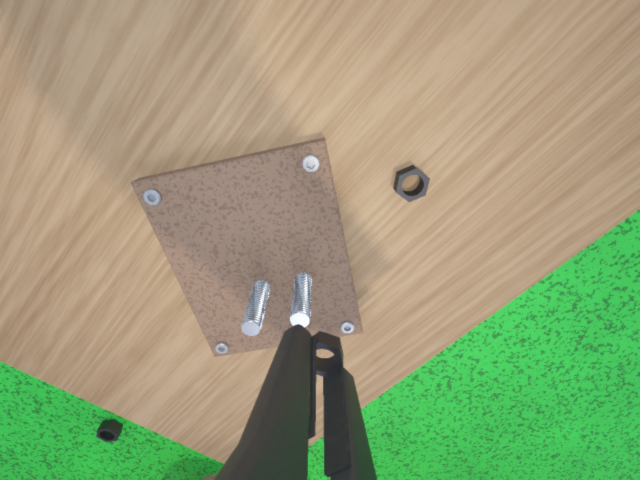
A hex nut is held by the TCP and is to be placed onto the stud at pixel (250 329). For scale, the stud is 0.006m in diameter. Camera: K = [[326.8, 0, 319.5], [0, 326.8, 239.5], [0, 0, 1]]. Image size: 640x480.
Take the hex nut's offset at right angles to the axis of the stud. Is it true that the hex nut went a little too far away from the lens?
No
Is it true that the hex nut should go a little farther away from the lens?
Yes
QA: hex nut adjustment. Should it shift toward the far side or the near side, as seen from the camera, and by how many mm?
Far side, 5.5 mm
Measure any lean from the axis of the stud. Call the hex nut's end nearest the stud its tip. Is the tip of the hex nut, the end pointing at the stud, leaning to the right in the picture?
Yes
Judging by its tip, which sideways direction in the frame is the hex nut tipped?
Right
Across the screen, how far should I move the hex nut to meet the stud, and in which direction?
21.2 mm to the left
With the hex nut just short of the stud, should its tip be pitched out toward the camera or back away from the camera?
Out toward the camera
